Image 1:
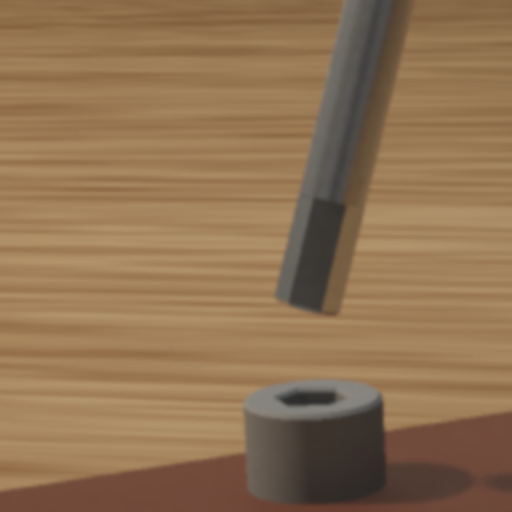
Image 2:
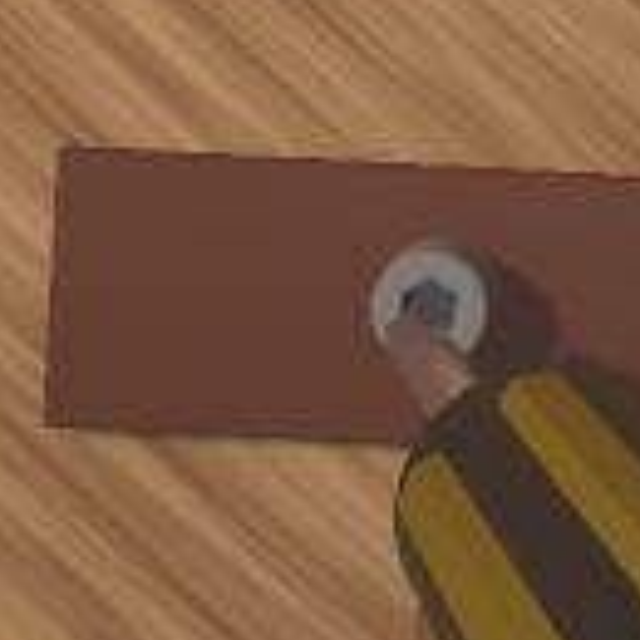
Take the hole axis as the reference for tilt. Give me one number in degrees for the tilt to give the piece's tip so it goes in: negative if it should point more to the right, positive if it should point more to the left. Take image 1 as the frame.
-16°
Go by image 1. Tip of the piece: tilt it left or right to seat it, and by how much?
Right by 16°
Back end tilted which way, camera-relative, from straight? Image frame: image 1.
Away from the camera.
